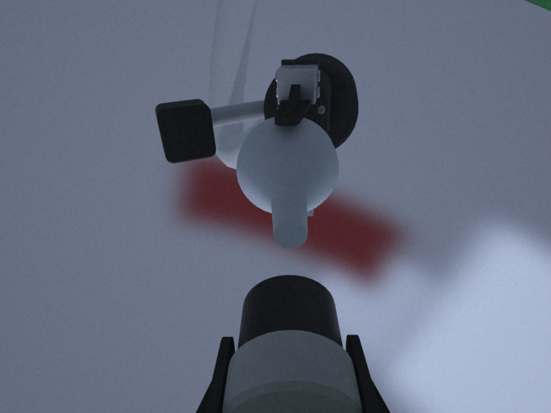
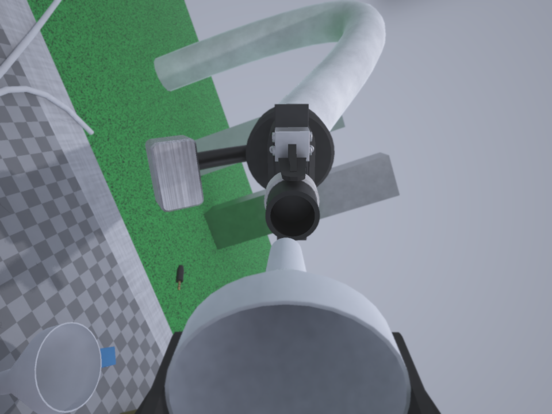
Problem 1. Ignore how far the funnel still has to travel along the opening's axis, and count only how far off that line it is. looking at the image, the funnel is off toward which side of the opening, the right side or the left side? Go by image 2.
the left side

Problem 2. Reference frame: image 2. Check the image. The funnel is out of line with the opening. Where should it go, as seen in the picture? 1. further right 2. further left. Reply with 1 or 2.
1

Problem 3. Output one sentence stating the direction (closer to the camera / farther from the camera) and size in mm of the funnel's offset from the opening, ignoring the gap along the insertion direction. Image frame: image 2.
The funnel is 1.2 mm farther from the camera.
